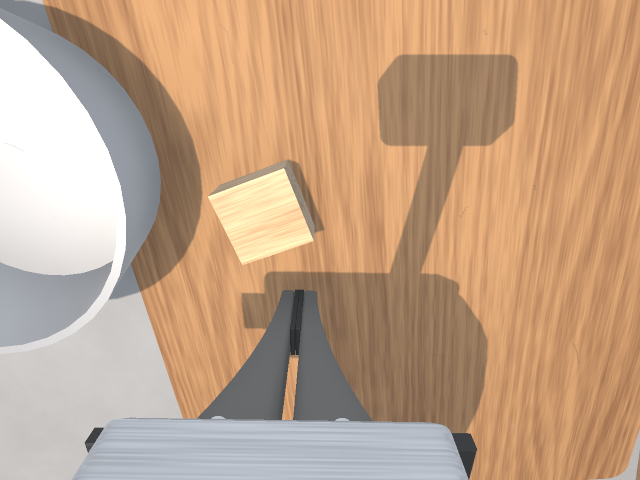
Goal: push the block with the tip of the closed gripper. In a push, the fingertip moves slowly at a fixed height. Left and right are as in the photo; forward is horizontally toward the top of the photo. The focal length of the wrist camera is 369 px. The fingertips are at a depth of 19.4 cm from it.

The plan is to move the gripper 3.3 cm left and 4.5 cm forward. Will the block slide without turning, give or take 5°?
No

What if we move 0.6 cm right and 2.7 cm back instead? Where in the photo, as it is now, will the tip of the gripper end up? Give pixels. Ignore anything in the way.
(312, 342)

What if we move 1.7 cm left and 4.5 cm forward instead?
(261, 221)

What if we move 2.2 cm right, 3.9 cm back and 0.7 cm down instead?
(340, 353)

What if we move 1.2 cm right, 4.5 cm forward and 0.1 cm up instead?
(322, 220)

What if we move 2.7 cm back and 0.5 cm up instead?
(300, 349)
